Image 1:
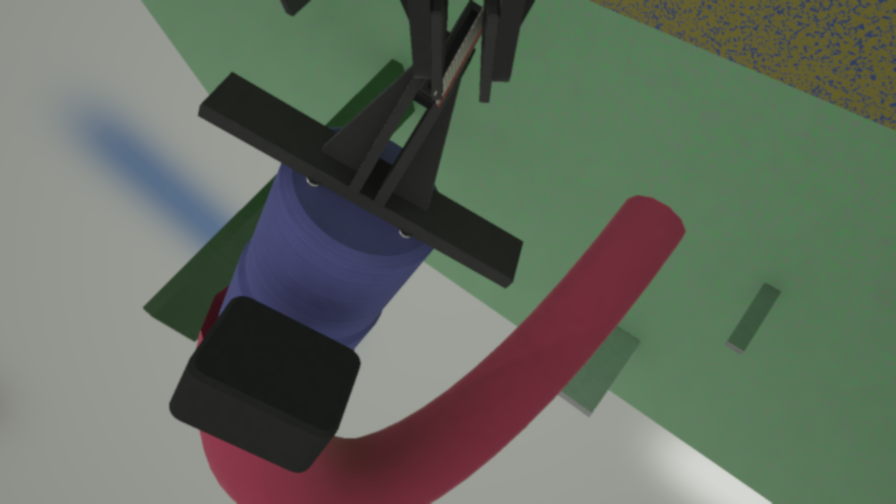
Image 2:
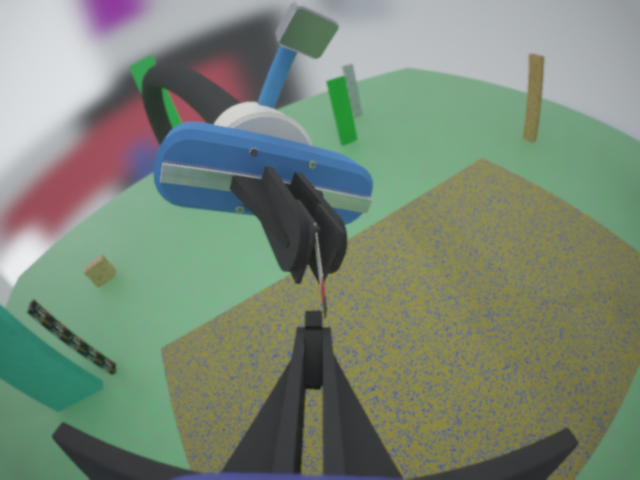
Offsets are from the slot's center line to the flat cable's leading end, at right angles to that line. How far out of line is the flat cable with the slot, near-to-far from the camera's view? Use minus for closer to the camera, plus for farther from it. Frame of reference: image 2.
-3.9 mm

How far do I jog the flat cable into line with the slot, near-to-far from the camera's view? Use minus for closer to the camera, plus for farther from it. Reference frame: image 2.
+3.9 mm

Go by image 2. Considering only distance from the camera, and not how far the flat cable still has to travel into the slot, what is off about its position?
It is too close to the camera

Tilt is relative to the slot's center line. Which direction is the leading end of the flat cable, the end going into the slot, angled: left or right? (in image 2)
right

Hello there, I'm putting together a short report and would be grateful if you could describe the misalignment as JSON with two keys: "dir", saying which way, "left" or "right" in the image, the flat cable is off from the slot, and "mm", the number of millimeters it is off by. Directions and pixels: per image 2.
{"dir": "right", "mm": 3.8}

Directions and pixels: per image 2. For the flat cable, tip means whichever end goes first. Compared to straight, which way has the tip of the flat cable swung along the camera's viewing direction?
Away from the camera
